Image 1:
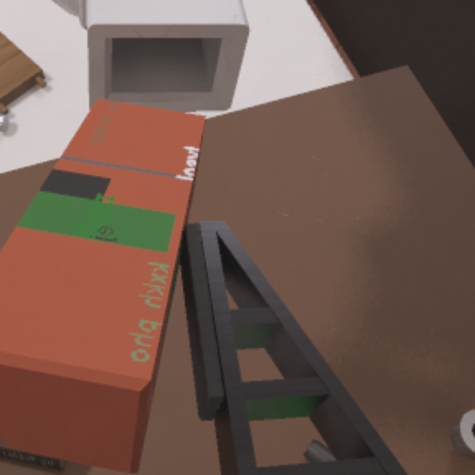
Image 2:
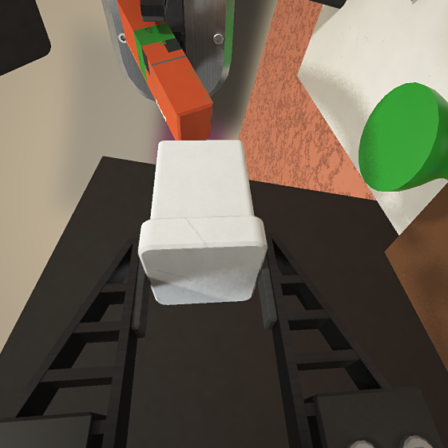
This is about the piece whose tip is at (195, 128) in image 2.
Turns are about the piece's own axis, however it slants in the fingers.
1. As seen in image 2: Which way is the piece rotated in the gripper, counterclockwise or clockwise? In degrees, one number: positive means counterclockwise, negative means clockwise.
4

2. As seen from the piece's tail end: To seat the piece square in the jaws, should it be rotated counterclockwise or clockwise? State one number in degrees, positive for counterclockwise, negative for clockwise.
4

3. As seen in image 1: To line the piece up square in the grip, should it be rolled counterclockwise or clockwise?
counterclockwise
